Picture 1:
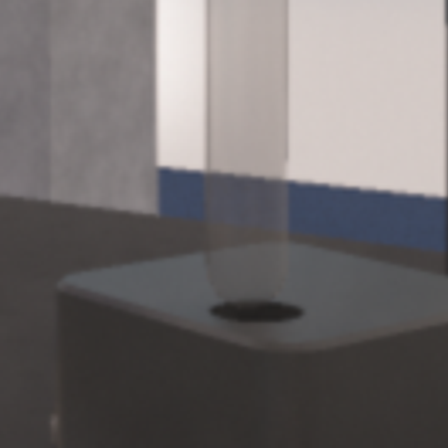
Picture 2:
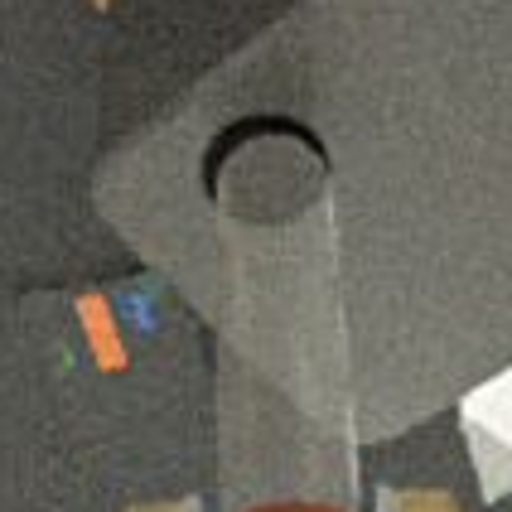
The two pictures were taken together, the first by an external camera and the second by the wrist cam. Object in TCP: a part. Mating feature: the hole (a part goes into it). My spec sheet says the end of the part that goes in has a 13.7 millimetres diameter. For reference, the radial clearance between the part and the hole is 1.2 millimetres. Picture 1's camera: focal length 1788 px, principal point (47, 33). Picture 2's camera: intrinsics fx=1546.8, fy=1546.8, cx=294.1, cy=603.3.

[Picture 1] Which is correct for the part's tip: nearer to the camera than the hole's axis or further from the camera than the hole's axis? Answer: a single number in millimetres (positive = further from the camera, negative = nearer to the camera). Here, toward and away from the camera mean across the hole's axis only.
0.7
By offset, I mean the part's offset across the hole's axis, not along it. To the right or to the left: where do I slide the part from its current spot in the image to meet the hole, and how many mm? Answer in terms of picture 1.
To the right, 1.7 mm
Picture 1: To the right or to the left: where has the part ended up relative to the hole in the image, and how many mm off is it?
To the left, 1.7 mm
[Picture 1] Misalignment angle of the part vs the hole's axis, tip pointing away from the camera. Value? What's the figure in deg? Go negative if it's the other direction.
0
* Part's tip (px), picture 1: (246, 305)
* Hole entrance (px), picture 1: (256, 311)
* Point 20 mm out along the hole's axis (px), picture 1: (257, 194)
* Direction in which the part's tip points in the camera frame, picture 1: [0.01, 1.00, 0.08]
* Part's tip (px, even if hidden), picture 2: (272, 163)
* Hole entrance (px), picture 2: (265, 171)
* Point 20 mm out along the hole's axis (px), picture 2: (269, 269)
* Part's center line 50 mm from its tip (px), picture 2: (286, 438)
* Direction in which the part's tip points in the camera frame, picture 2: [-0.04, -0.75, 0.66]
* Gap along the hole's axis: 0.8 mm
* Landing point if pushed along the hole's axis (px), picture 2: (272, 159)
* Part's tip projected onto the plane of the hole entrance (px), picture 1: (246, 310)
